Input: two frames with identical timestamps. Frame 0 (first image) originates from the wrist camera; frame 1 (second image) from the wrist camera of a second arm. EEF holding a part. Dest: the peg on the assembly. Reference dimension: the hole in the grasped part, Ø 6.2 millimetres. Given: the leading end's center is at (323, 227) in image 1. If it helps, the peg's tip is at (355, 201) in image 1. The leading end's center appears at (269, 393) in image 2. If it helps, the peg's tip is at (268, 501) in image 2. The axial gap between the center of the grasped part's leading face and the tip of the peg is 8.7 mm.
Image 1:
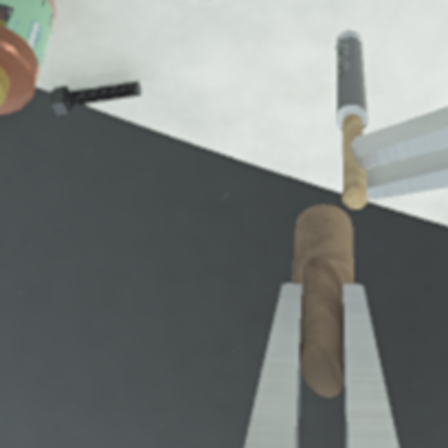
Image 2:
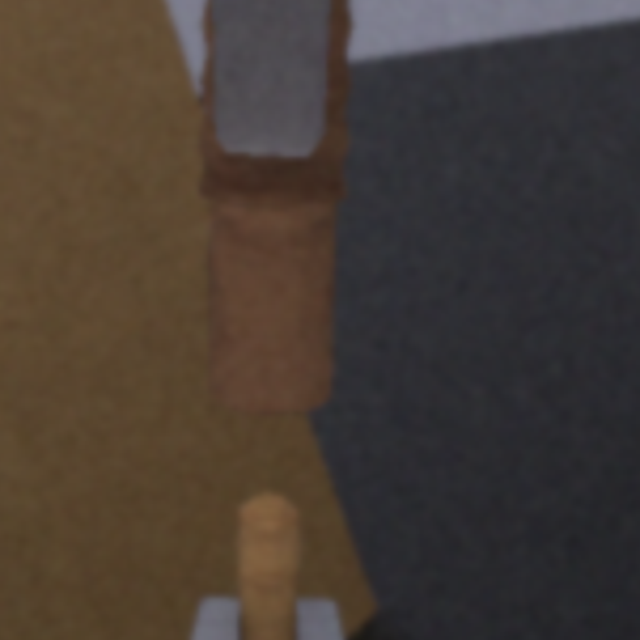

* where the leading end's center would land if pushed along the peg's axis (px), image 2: (268, 471)
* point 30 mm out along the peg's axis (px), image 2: (273, 207)
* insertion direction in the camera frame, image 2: [-0.04, 0.98, 0.19]
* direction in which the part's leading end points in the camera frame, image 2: [-0.04, 0.98, 0.19]
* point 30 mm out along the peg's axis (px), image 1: (358, 281)
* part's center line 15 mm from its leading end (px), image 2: (271, 251)
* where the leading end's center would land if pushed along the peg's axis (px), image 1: (324, 205)
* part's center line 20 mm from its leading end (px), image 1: (323, 282)

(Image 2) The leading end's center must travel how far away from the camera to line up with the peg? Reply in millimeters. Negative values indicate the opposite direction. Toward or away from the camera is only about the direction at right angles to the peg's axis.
-7.3

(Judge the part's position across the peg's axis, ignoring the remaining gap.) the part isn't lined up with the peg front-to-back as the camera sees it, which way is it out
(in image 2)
back, away from the camera

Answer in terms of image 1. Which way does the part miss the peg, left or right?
left

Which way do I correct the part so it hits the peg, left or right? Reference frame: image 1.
right
